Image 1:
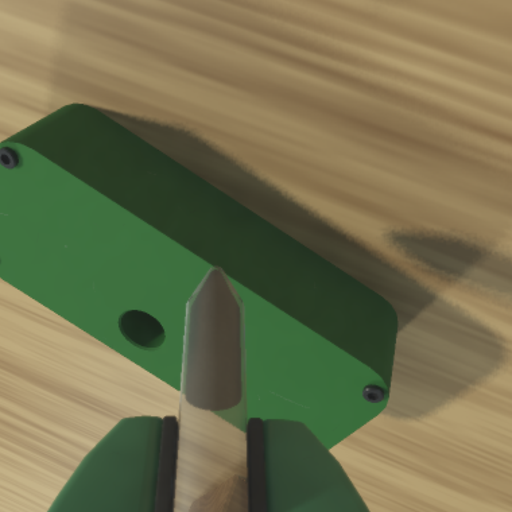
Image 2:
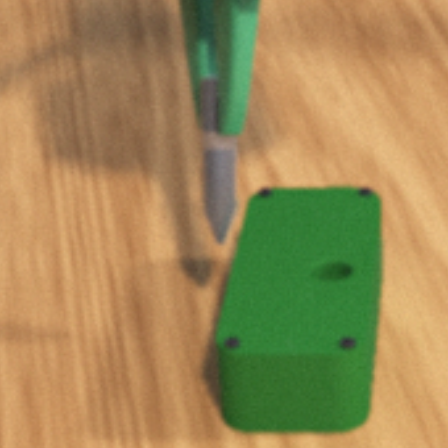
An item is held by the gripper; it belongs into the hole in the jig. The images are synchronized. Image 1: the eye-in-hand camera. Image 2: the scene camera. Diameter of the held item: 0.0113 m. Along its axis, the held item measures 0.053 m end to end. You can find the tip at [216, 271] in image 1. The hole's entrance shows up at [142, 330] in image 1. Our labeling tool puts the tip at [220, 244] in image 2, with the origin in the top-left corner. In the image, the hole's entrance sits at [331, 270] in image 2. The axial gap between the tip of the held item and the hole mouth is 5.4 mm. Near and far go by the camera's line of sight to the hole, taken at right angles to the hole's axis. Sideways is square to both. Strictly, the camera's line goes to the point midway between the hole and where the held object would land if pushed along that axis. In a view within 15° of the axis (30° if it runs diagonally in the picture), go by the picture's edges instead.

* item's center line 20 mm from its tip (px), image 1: [214, 349]
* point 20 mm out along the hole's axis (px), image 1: [103, 385]
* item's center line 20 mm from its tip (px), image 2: [219, 181]
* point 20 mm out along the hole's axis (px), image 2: [328, 213]
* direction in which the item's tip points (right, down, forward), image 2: [0.01, 1.00, 0.10]
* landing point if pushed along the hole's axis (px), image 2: [221, 259]
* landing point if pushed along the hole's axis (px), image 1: [224, 257]
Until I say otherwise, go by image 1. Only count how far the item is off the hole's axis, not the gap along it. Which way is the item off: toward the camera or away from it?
Toward the camera, 35 mm.
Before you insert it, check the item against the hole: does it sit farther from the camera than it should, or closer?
Closer
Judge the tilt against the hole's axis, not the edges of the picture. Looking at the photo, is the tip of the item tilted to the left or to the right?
To the left.
